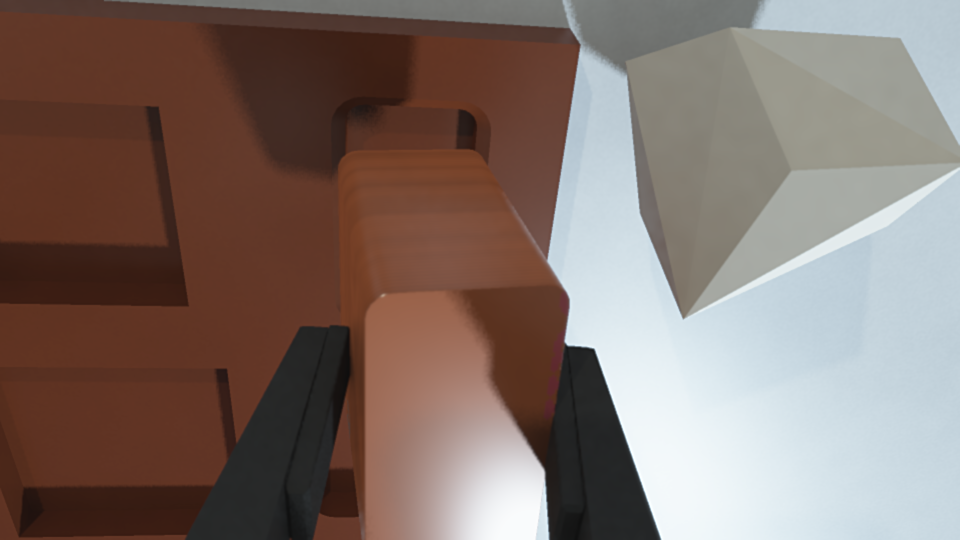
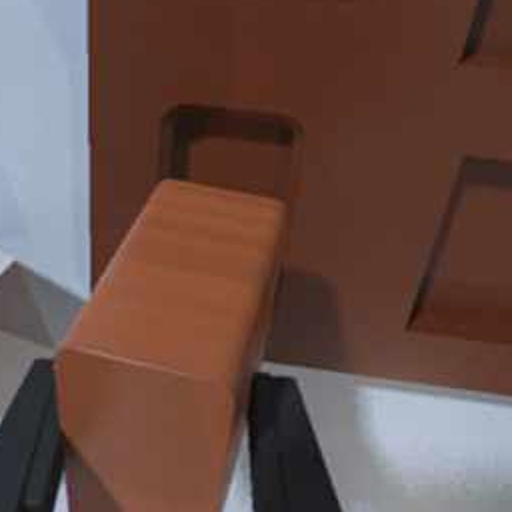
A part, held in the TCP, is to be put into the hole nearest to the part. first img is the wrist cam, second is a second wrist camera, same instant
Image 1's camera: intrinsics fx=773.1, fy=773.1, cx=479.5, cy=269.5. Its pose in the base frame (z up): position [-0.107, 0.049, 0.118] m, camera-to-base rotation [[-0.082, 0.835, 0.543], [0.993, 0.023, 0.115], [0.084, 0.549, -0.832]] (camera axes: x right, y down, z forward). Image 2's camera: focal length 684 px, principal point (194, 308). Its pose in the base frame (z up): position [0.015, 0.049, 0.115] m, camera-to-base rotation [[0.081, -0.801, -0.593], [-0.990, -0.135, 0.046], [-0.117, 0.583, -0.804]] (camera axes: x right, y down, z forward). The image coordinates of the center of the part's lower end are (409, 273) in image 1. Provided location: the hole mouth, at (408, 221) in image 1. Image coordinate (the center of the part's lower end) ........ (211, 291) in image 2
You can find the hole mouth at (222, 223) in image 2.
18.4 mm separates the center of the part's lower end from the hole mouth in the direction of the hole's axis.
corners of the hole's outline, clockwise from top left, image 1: (344, 108), (479, 114), (462, 315), (347, 313)
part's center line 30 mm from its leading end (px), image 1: (449, 408)
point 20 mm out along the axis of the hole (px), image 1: (409, 292)
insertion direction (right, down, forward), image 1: [-0.08, -0.55, 0.83]
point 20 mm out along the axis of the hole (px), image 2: (211, 287)
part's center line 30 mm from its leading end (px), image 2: (154, 436)
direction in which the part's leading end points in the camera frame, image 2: [0.25, -0.62, 0.74]
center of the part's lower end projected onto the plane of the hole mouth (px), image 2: (221, 233)
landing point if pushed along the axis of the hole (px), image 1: (408, 210)

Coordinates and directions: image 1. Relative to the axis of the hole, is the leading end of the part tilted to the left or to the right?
left

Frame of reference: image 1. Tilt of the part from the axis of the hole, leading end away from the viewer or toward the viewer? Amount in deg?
away, 4 degrees

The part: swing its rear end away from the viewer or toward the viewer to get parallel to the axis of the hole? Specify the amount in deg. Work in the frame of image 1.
away, 4 degrees

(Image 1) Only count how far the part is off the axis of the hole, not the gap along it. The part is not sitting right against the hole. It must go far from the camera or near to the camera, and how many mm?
Far from the camera, by 2 mm.

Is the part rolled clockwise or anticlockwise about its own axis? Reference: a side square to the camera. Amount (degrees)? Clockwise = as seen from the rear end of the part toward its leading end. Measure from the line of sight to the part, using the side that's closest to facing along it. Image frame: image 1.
clockwise, 16 degrees
